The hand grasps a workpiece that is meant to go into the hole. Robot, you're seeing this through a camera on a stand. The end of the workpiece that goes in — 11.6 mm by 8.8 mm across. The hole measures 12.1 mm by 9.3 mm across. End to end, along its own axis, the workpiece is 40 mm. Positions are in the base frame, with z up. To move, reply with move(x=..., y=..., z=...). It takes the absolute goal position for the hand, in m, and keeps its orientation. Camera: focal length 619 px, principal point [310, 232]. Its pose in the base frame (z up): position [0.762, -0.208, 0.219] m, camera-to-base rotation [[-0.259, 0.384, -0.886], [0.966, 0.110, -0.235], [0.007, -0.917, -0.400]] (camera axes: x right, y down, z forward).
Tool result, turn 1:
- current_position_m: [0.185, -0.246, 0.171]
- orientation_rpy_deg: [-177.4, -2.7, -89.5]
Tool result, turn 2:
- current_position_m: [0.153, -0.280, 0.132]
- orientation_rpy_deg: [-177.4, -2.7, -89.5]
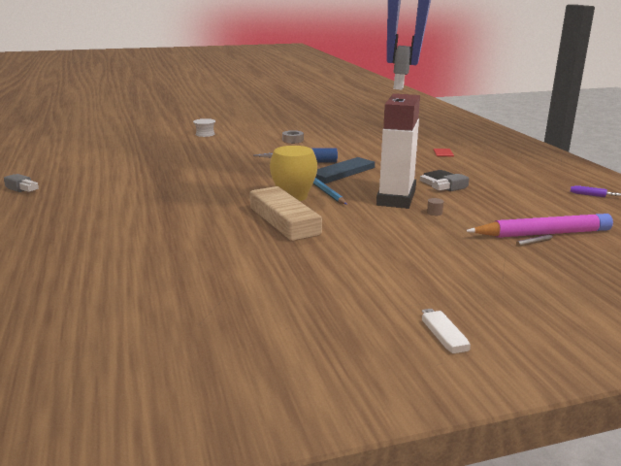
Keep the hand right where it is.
move(x=0.153, y=-0.280, z=0.132)
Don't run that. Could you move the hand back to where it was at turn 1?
move(x=0.185, y=-0.246, z=0.171)
